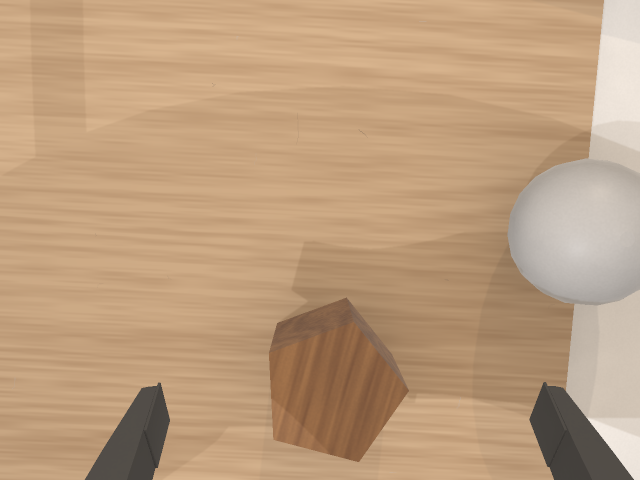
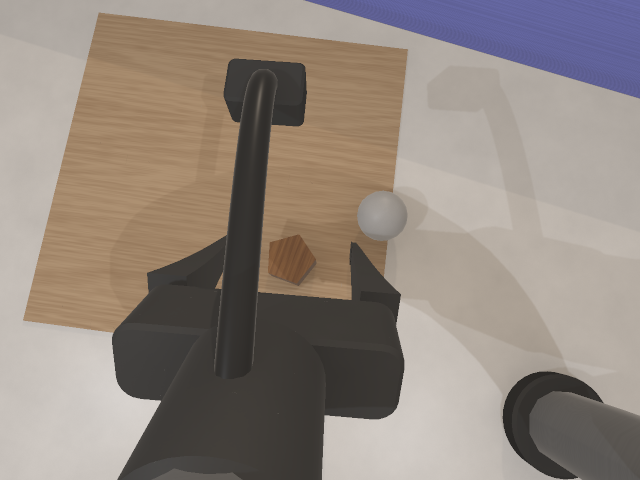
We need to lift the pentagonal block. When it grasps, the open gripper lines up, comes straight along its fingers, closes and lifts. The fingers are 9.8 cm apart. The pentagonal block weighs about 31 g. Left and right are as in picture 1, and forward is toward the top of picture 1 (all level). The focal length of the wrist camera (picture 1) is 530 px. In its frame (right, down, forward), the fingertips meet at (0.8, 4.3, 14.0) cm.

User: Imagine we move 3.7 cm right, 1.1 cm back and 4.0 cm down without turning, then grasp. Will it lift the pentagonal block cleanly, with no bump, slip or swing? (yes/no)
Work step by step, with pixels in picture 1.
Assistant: Open fingertips: (307, 386) and (593, 386)
Their height above the table: 2.3 cm
Way in: a finger hits the pentagonal block at (306, 448).
Answer: no

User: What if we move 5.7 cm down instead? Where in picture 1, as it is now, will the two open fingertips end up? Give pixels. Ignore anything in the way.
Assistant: (208, 340) and (472, 339)

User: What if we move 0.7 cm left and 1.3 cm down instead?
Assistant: (153, 383) and (492, 383)

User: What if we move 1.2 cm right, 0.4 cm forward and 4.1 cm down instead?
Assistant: (233, 341) and (519, 341)

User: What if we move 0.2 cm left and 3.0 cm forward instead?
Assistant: (156, 288) and (534, 289)

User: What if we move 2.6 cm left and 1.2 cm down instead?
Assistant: (84, 385) and (426, 384)
